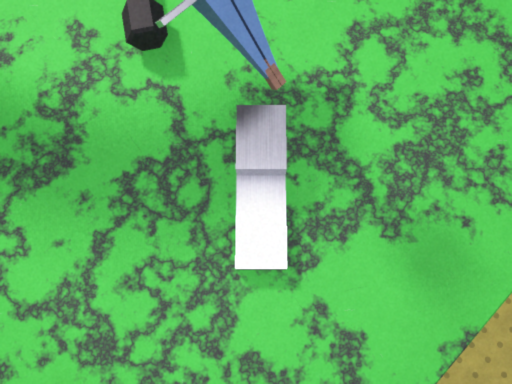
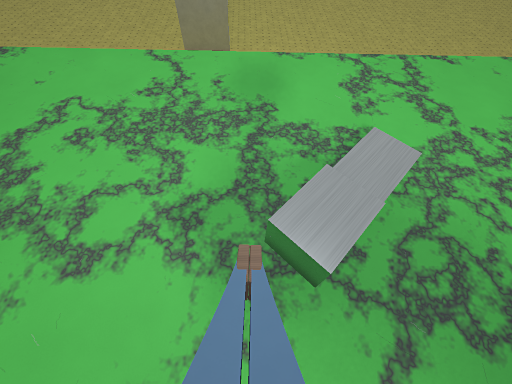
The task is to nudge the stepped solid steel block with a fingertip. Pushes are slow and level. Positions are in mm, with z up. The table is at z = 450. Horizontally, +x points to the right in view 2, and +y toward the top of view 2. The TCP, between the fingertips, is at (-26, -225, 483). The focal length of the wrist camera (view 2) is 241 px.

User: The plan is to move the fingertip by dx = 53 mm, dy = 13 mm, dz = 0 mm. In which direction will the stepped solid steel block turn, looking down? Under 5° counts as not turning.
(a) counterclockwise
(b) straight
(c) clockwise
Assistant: a
